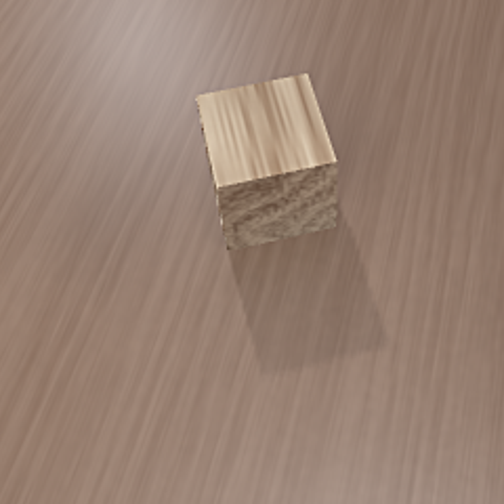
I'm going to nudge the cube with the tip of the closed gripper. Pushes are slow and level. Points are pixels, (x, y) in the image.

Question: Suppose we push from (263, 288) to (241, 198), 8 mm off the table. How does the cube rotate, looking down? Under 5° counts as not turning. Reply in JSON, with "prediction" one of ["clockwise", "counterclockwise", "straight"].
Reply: {"prediction": "clockwise"}
